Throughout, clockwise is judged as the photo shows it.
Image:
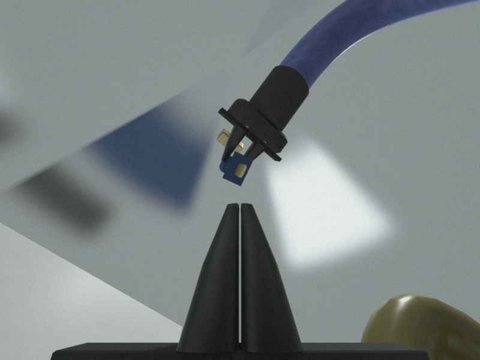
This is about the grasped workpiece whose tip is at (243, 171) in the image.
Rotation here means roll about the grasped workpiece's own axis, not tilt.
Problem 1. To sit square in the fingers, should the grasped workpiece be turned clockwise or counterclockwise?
Clockwise

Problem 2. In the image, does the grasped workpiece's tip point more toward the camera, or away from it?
Toward
